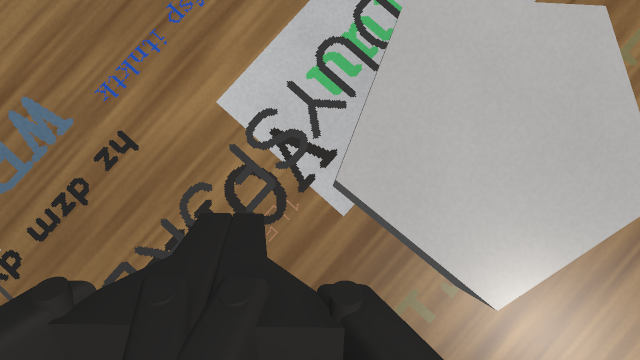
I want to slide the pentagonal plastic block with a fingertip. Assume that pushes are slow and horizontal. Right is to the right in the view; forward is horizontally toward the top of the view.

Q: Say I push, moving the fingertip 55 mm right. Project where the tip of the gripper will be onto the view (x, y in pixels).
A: (512, 257)

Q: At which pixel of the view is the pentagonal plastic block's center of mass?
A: (479, 144)

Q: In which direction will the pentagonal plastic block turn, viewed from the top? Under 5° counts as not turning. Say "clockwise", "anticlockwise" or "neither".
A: anticlockwise
